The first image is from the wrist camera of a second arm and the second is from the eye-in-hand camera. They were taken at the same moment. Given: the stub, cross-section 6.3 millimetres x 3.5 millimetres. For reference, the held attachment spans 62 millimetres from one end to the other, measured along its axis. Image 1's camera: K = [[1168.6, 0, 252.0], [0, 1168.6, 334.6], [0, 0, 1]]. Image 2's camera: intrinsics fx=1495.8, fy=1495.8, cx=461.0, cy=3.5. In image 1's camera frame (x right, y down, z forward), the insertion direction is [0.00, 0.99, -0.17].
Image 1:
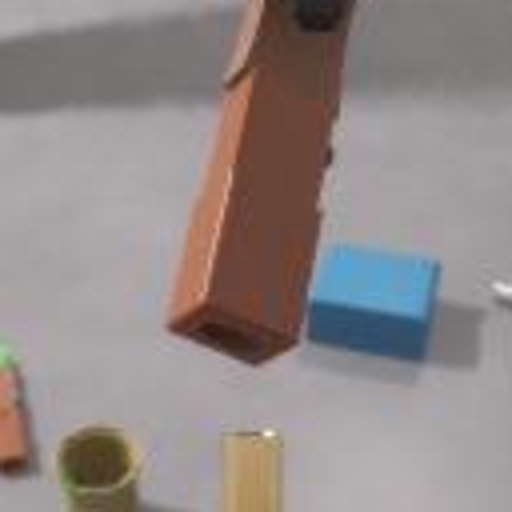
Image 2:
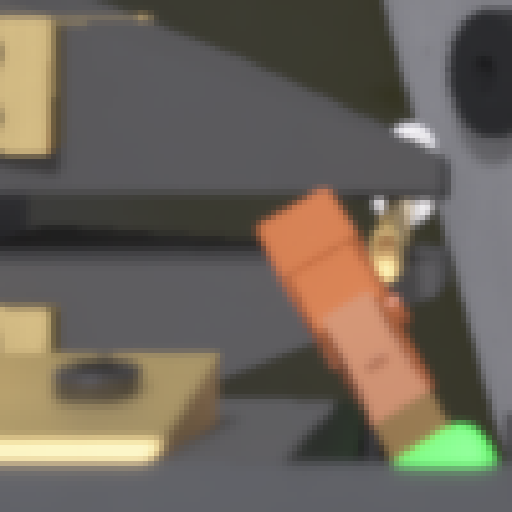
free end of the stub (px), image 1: (252, 432)
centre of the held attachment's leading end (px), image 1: (231, 338)
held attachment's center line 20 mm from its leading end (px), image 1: (265, 175)
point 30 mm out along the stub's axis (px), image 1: (252, 161)
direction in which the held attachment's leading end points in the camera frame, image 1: [-0.18, 0.89, -0.43]
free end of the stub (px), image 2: (386, 255)
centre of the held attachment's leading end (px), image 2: (315, 248)
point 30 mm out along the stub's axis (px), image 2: (374, 308)
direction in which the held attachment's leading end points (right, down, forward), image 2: [-0.28, -0.18, 0.94]
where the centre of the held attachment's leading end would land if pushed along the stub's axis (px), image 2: (322, 236)
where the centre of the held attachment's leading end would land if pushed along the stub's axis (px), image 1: (230, 425)
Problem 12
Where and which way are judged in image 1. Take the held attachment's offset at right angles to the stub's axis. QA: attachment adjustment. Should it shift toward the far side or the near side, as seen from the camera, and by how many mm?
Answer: Far side, 7.4 mm
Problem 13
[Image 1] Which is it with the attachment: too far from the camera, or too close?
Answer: Too close to the camera, 7.4 mm.
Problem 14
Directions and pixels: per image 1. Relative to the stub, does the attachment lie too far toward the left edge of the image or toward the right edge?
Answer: It lies too far toward the left edge.
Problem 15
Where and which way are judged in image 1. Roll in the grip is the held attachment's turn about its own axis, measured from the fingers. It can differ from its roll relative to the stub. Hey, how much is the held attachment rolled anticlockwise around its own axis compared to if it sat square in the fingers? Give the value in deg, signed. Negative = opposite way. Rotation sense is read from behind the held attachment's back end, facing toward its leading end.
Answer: 27
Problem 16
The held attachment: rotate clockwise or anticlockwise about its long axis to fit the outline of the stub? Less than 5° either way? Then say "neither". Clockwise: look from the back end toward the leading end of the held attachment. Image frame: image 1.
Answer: clockwise
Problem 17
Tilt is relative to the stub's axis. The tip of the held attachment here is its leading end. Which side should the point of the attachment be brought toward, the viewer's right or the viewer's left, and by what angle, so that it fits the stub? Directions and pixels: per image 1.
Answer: The viewer's right, 11°
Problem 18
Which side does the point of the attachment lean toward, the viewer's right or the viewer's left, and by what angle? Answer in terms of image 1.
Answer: The viewer's left, 11°
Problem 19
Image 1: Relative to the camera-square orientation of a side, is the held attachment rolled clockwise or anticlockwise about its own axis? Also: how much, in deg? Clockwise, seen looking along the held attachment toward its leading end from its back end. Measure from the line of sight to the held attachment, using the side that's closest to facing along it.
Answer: anticlockwise, 24°
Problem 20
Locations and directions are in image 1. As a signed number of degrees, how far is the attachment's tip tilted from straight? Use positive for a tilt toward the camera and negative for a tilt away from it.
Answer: +16°
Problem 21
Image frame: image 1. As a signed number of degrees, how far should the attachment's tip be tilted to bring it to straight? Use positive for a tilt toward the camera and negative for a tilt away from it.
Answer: -16°
